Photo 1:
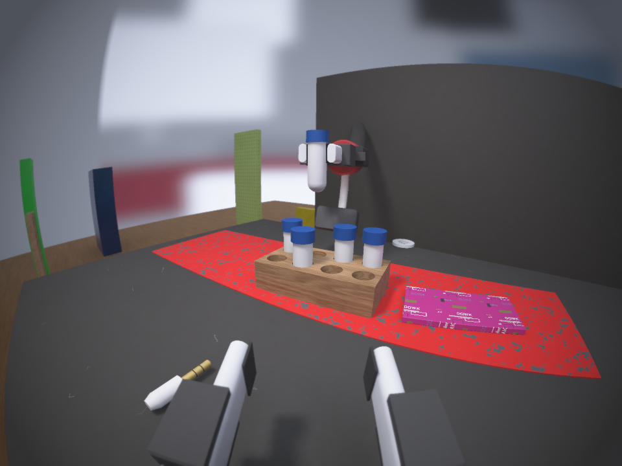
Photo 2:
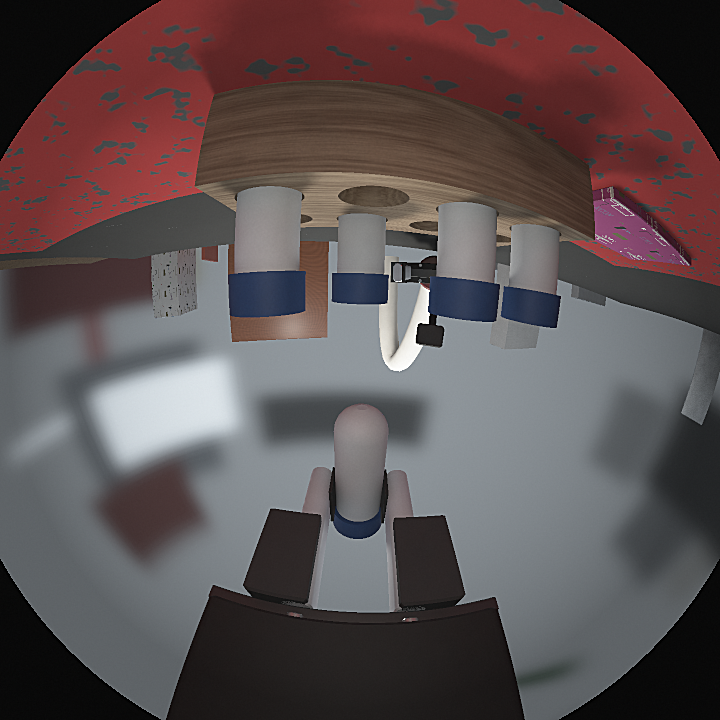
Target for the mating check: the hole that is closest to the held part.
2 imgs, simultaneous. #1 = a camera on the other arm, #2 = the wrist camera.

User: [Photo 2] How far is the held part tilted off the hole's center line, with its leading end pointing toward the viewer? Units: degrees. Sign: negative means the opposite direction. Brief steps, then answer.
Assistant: If it were straight, the held part would be seen about 119° from end-on
It's seen about 119° from end-on
Its rear end leans 119 - 119 = 0°
=> 0
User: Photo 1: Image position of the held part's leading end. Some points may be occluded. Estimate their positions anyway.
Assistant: (316, 192)
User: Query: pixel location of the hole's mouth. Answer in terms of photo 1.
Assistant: (316, 254)
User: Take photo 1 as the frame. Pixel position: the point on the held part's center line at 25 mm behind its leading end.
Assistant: (317, 171)
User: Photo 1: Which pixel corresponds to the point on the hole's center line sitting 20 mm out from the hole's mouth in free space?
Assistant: (317, 239)
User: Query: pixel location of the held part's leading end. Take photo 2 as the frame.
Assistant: (362, 407)
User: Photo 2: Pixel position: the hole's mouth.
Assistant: (373, 197)
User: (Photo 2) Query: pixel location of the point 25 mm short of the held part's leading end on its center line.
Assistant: (360, 454)
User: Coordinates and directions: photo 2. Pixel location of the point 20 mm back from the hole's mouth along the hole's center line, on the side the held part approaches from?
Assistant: (372, 250)
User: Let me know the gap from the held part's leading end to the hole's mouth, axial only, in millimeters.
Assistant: 80.9
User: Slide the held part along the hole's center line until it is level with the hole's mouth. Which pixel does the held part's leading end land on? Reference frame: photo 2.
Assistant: (369, 196)
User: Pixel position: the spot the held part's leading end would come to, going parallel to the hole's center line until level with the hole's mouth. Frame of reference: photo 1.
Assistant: (315, 254)
